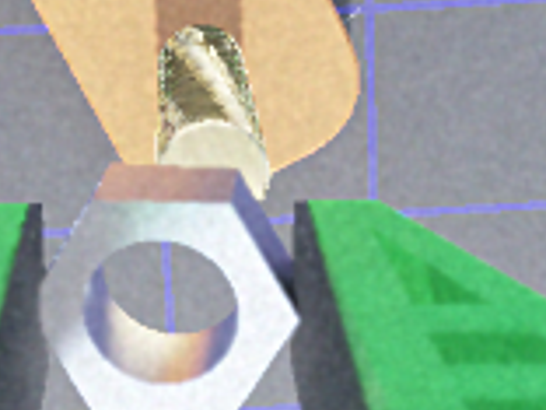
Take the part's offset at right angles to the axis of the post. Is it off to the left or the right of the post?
left

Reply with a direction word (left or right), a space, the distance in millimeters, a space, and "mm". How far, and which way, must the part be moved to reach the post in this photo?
right 3.6 mm

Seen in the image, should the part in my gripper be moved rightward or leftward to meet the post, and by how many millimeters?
Rightward, 3.6 mm

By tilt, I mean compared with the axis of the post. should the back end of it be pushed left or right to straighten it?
right

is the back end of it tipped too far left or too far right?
left

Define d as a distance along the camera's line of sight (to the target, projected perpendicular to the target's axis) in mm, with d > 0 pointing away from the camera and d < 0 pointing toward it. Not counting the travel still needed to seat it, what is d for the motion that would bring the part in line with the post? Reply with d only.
-0.9
